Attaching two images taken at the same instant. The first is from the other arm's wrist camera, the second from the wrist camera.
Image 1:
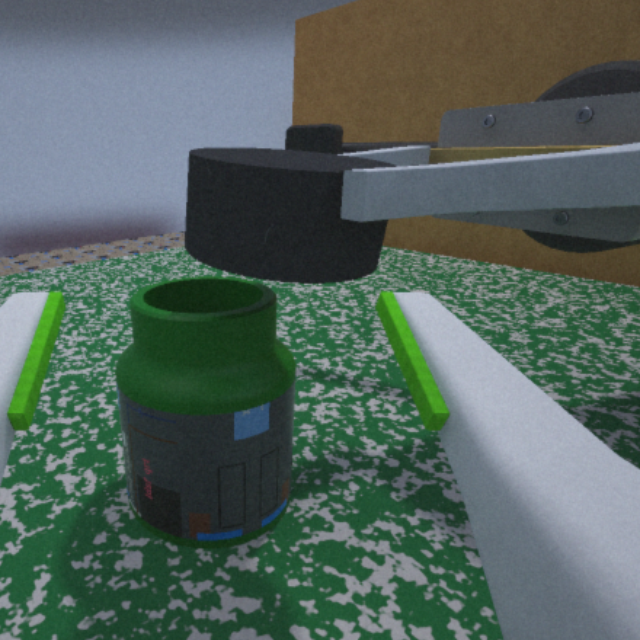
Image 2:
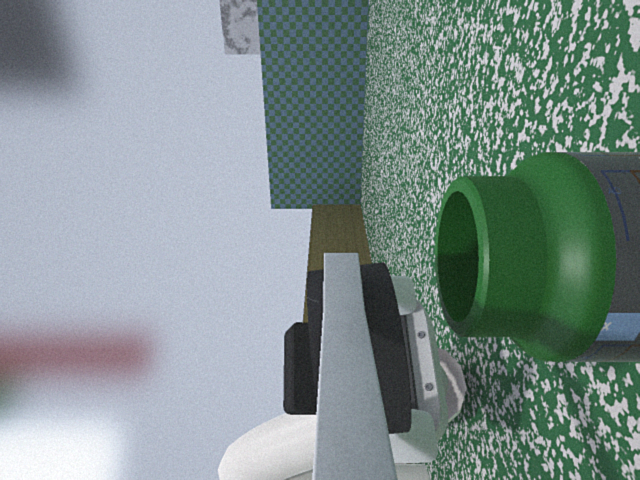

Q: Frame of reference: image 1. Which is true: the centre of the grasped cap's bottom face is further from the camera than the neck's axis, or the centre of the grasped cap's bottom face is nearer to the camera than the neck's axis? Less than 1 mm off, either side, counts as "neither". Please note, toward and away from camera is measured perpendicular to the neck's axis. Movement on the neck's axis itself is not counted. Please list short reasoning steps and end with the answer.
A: Image 1: leading end at [278, 251], neck at [202, 294]
Image 2: leading end at [394, 343], neck at [454, 256]
Let g be the gap along the axis, d the offset away from image 1's camera, and s the offset to the right in image 1
s ≈ 25.5 mm
In image 1 it looks 12.4 mm out along the axis: 0.96 g + 0.28 d - 0.02 s = 12.4
In image 2 it looks 21.1 mm out along the axis: 0.95 g - 0.28 d - 0.11 s = 21.1
Solving: g = 19.3 mm, d = -20.0 mm
Answer: nearer
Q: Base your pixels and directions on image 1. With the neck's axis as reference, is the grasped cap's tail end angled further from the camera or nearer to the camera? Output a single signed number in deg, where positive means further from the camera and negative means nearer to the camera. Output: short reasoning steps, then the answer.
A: If it were straight, the grasped cap would be seen about 78° from end-on
It's seen about 75° from end-on
Its tail end leans 78 - 75 = 3° nearer to the camera, so its leading end points further from the camera
Answer: -3
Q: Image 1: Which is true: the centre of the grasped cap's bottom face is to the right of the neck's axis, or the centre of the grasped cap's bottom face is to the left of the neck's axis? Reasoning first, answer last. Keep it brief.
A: Leading end at [278, 251], neck at [202, 294]
Gap along the axis ≈ 19.3 mm
Pushed straight on, it lands at [277, 310]
Its miss has a component of 74.0 px to the right
Scale that way ≈ 2.9 px/mm
Offset = 74.0 / 2.9 = 25.5 mm
Answer: right
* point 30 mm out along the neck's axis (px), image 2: [366, 256]
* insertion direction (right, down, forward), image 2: [1.00, 0.00, 0.00]
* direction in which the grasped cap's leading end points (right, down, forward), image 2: [0.99, -0.12, -0.02]
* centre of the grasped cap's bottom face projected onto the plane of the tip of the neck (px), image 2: [447, 343]
